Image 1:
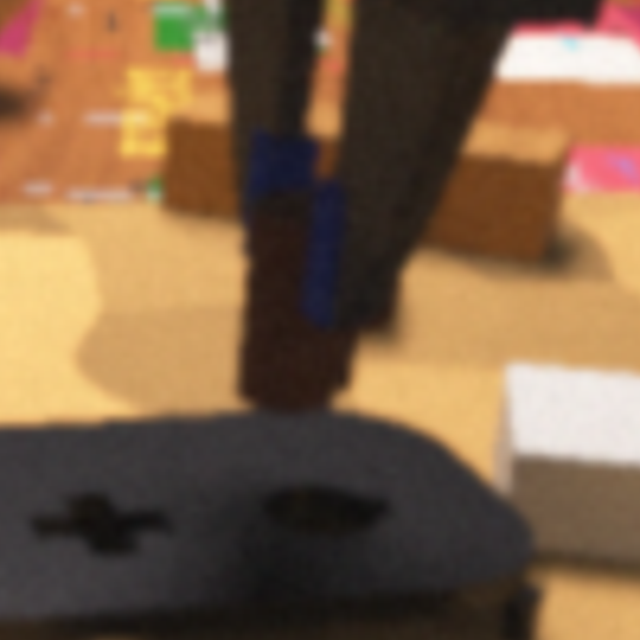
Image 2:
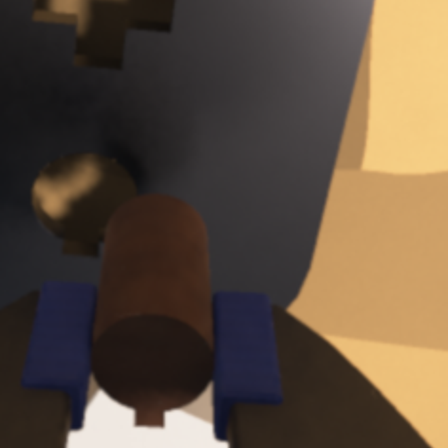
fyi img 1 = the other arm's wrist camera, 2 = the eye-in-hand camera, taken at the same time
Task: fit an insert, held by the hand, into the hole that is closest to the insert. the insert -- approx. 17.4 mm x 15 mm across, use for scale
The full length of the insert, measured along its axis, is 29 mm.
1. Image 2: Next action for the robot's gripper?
Turn the insert 4 deg clockwise, as seen from its rear end. Move the insert 11 mm to the left and 3 mm away from the viewer. Then push it straight in.
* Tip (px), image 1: [285, 393]
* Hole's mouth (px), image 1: [321, 509]
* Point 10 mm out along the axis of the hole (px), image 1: [329, 447]
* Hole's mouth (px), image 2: [85, 200]
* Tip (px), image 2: [156, 238]
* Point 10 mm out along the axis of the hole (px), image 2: [81, 234]
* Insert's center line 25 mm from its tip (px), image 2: [152, 343]
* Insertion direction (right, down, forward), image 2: [0.06, -0.49, 0.87]
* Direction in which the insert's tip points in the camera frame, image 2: [0.09, -0.46, 0.88]
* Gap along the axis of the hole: 14 mm
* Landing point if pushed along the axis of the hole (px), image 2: [154, 189]
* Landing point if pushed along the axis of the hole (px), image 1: [275, 479]
